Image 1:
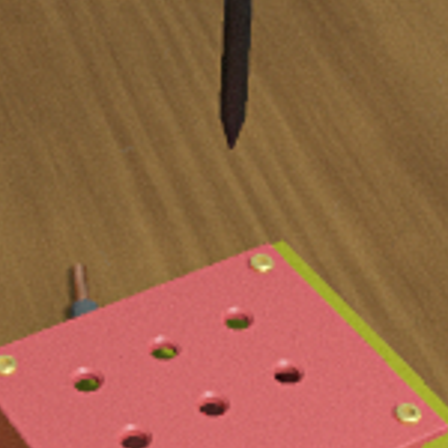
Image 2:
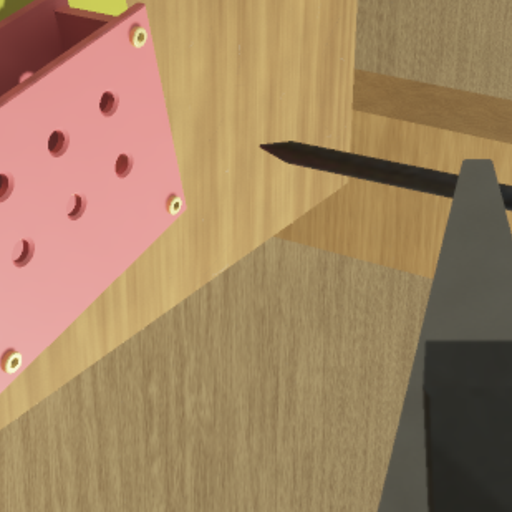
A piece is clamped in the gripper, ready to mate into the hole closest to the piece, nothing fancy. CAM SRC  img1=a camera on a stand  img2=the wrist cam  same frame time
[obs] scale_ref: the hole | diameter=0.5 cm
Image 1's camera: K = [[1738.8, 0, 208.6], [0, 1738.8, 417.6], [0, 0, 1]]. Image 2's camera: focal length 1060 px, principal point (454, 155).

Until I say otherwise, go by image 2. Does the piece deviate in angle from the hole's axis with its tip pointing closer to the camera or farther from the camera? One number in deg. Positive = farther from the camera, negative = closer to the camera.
2
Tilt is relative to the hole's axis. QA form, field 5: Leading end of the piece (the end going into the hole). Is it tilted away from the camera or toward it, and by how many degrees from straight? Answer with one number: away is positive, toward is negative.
2°
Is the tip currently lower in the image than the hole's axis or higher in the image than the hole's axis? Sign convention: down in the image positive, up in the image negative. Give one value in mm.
1.7
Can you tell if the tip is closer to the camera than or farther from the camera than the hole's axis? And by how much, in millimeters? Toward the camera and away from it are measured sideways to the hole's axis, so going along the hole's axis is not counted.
Closer, 4.1 mm
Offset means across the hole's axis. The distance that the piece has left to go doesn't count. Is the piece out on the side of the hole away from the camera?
No
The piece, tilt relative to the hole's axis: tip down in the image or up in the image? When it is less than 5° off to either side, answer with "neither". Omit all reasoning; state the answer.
neither
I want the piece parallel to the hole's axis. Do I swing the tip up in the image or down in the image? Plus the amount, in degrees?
Up, 1°
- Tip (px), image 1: (231, 148)
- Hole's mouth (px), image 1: (237, 318)
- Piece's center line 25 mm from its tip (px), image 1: (237, 23)
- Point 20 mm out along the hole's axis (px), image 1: (245, 238)
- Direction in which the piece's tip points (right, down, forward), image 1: [-0.03, 0.71, 0.71]
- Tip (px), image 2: (260, 146)
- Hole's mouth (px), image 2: (109, 102)
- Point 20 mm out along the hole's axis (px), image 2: (185, 120)
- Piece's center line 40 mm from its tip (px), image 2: (439, 183)
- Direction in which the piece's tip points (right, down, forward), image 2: [-0.92, -0.18, 0.36]
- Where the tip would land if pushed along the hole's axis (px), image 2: (95, 107)
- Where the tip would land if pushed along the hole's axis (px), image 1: (215, 321)
